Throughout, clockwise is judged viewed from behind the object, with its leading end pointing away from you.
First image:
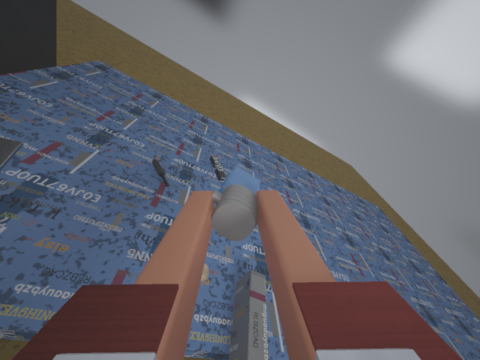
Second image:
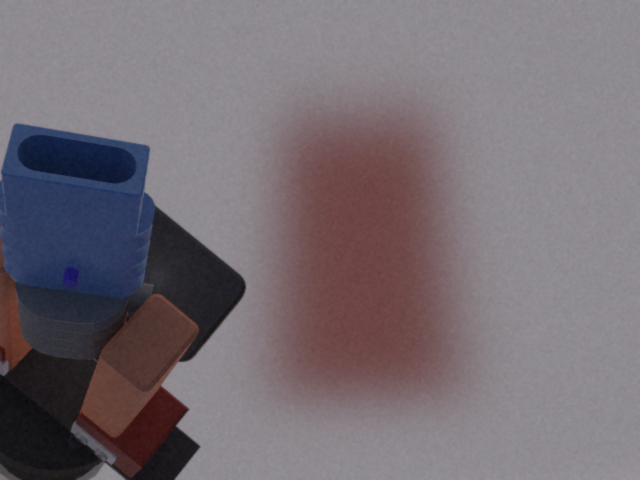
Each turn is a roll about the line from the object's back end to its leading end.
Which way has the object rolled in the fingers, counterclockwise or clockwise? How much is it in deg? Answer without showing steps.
Clockwise, 31 degrees

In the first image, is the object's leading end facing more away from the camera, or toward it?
Away

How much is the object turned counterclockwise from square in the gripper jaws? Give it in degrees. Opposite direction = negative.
-31
